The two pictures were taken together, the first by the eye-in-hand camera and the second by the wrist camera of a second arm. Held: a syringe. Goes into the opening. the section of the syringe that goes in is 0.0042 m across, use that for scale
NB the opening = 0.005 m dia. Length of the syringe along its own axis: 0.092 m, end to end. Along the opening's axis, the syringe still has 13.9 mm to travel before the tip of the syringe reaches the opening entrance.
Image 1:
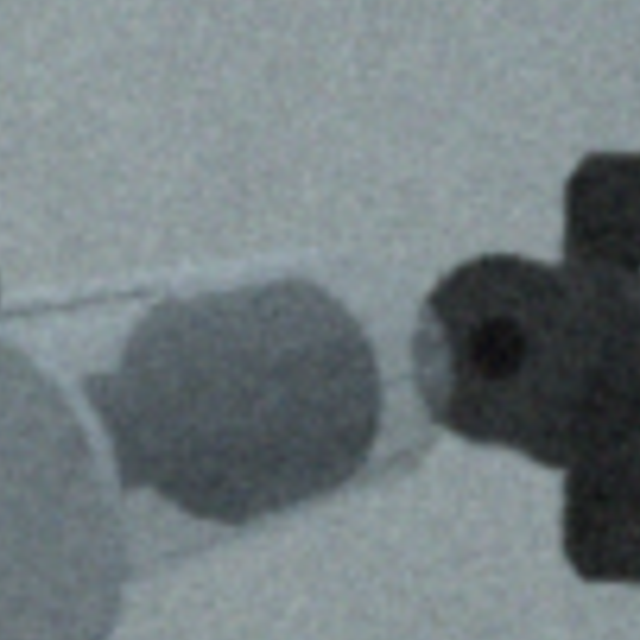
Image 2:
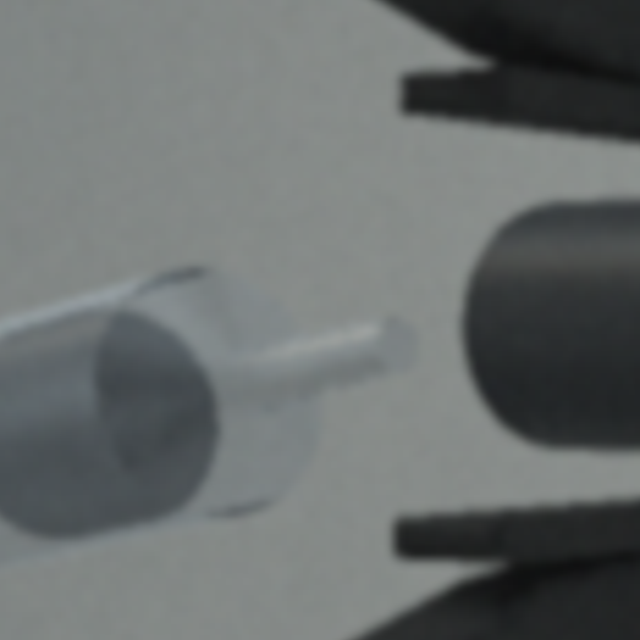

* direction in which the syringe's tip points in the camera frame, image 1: [0.29, -0.18, 0.94]
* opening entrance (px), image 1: (496, 349)
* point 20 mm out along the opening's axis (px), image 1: (376, 325)
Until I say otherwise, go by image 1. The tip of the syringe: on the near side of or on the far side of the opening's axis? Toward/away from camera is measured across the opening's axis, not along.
near side
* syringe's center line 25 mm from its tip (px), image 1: (280, 387)
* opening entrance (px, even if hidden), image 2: (566, 325)
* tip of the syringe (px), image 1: (428, 348)
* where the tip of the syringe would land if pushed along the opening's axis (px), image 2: (551, 344)
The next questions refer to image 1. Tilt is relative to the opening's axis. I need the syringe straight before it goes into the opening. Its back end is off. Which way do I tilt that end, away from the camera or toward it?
Away from the camera.
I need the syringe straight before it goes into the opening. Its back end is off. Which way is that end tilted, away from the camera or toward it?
Toward the camera.
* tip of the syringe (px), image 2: (398, 344)
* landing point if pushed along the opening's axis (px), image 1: (509, 363)
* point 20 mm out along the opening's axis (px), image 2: (351, 326)
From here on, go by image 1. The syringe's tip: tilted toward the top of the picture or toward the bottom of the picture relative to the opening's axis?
up
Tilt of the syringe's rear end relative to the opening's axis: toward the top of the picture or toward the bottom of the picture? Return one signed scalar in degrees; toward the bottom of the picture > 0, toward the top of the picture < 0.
10
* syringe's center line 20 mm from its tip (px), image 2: (183, 400)
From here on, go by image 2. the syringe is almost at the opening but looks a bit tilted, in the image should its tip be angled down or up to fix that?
its tip should be angled down.
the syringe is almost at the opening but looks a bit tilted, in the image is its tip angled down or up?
its tip is angled up.
